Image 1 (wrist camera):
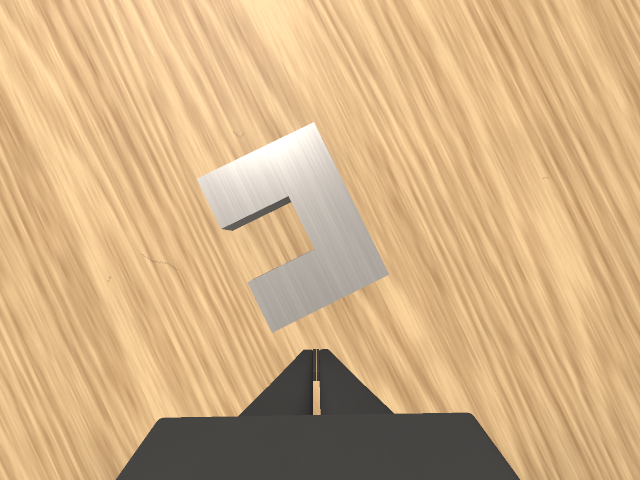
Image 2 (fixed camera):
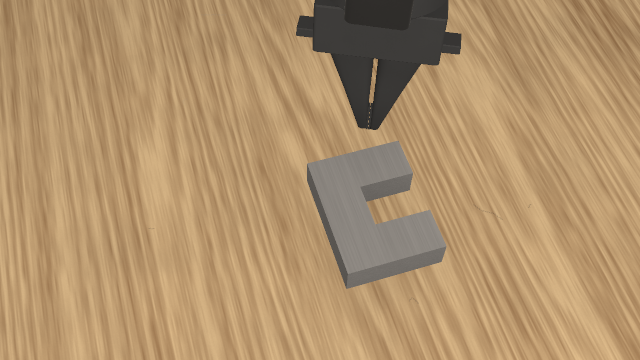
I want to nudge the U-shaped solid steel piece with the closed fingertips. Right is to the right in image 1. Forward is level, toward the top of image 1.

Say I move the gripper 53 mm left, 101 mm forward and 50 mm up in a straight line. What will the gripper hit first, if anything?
Nothing
